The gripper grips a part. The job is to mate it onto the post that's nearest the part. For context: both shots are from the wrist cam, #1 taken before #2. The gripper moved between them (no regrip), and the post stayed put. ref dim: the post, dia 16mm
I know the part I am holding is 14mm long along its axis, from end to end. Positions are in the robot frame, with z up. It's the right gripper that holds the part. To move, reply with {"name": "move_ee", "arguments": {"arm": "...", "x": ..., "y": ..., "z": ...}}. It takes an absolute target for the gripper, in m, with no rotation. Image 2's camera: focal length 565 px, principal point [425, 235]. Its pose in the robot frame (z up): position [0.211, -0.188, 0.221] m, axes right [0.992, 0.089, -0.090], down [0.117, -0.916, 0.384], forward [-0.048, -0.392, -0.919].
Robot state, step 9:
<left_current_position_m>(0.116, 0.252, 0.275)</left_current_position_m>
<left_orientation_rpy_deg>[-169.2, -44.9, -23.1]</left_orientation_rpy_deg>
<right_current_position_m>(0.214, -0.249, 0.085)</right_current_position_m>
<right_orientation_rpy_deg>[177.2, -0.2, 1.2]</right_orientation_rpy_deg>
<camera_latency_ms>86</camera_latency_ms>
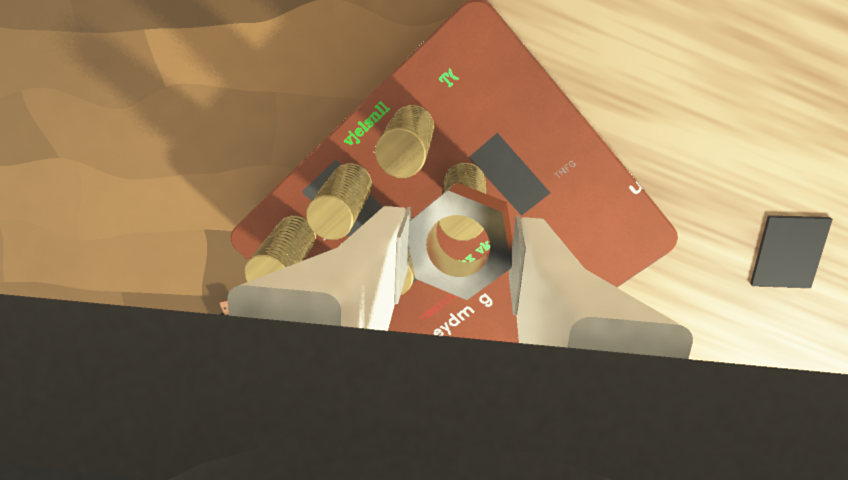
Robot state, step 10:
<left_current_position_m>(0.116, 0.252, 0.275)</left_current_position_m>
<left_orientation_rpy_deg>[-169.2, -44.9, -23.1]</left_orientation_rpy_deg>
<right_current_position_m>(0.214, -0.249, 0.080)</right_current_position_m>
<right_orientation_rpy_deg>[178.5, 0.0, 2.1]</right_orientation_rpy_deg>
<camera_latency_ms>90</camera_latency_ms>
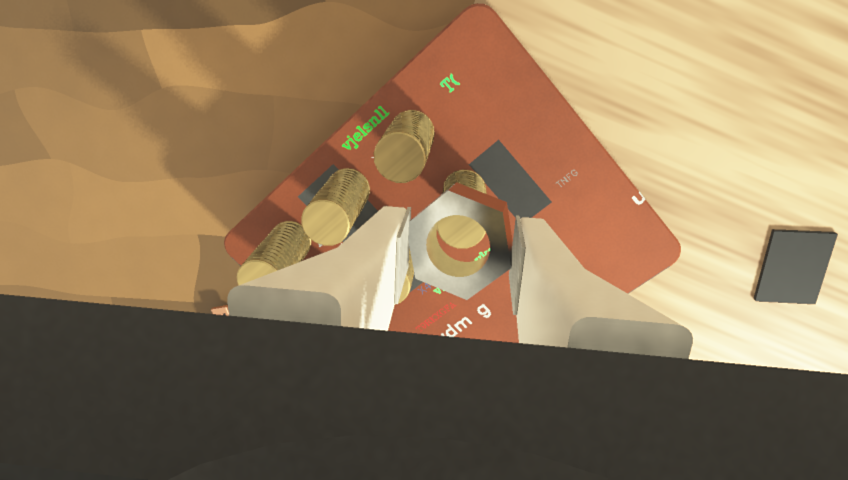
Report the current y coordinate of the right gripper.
-0.249
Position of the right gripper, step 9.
(0.214, -0.249, 0.085)
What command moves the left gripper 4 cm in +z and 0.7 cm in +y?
{"name": "move_ee", "arguments": {"arm": "left", "x": 0.116, "y": 0.259, "z": 0.315}}
